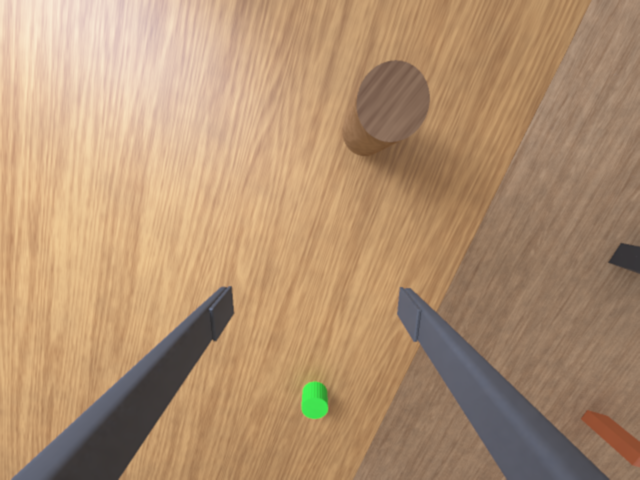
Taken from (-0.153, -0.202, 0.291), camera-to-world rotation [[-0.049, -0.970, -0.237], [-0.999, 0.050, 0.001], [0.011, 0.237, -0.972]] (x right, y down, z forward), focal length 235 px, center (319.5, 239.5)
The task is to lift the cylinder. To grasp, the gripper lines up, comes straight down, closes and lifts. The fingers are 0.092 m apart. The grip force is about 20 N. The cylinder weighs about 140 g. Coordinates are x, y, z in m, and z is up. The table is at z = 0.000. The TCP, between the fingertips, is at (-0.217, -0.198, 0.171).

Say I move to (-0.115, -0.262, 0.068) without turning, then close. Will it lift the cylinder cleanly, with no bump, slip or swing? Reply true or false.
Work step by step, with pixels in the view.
Open fingertips: (331, 134) and (435, 135)
Their height above the table: 0.068 m
Way in: clear.
The fingers overlap it by 0.031 m from their tips.
Width at the pads: 0.050 m
Once gripped, the pads press on it about 20° from head-on.
Weight: about 140 g
Center of mass: (376, 120), 0.017 m horizontally from the middle of where it's gripped
The pads can hold that.
Answer: true
